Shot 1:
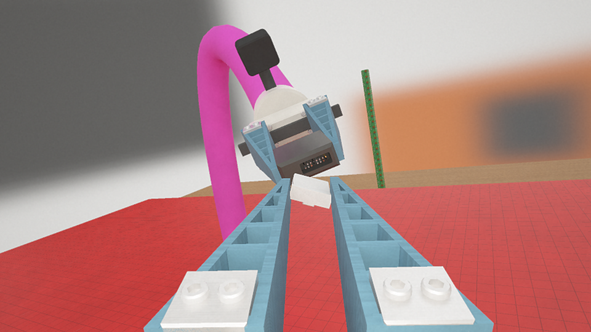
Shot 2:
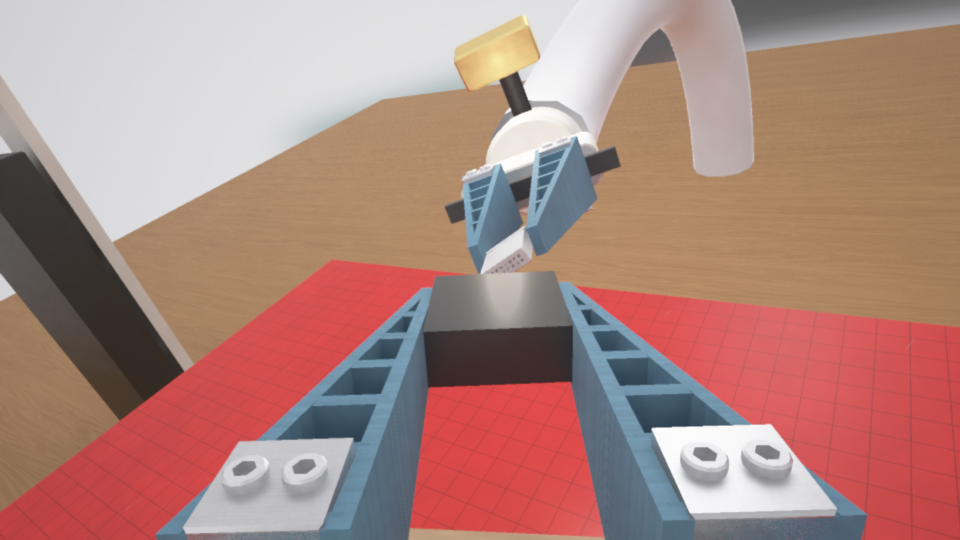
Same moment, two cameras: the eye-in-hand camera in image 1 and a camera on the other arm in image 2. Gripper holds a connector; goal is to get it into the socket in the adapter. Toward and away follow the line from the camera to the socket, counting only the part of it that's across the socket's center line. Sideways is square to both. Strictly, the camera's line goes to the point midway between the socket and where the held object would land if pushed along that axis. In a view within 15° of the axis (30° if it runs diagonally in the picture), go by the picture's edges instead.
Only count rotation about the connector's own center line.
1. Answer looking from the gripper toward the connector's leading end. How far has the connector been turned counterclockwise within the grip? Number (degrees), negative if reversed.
-17

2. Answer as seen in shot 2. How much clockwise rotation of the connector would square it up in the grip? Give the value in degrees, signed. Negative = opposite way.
17

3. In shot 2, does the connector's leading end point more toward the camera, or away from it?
Toward
